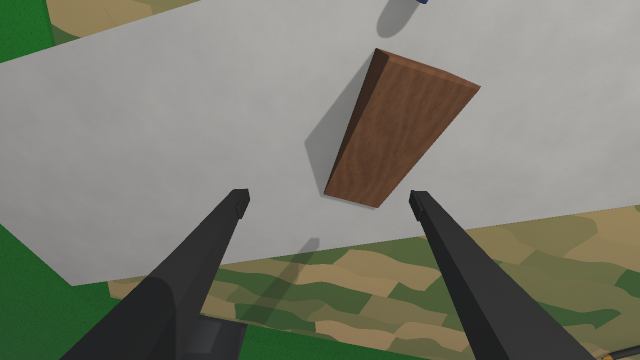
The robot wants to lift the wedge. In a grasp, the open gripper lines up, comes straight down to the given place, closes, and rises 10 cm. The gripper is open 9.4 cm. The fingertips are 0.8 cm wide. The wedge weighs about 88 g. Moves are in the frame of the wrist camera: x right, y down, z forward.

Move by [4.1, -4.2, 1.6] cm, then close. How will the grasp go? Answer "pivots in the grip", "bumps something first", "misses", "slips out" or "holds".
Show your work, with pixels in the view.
Open fingertips: [319, 129] and [464, 129]
Their height above the table: 2.4 cm
Way in: clear.
The fingers overlap it by 1.2 cm from their tips.
Width at the pads: 5.4 cm
Once gripped, the pads press on it about 15° from head-on.
Weight: about 88 g
Center of mass: [390, 126], 0.5 cm horizontally from the middle of where it's gripped
The pads can hold that.
Answer: holds

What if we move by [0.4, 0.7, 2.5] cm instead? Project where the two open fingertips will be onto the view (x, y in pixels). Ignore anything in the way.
[265, 201] and [402, 203]

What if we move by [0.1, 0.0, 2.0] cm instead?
[258, 192] and [399, 193]

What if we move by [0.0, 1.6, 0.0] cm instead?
[249, 221] and [409, 223]

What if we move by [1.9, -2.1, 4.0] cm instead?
[289, 163] and [416, 164]

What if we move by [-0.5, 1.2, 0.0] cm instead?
[241, 214] and [401, 216]

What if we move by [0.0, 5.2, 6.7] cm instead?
[270, 250] and [381, 252]

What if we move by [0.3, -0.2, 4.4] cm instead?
[269, 188] and [393, 189]

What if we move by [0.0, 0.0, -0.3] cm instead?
[247, 194] and [410, 195]
